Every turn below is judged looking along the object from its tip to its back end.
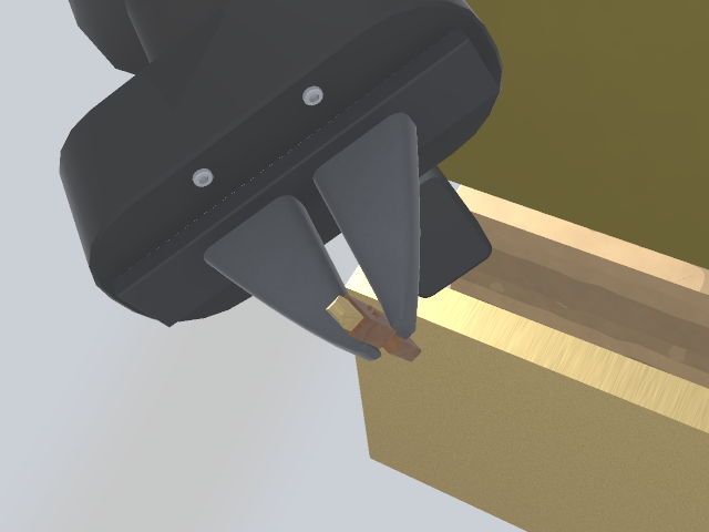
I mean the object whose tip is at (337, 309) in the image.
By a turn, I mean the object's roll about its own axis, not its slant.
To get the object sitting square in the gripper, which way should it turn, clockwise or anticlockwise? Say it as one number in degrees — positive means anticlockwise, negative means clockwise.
-12

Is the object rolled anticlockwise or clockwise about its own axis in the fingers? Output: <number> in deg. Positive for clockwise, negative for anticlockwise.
-12
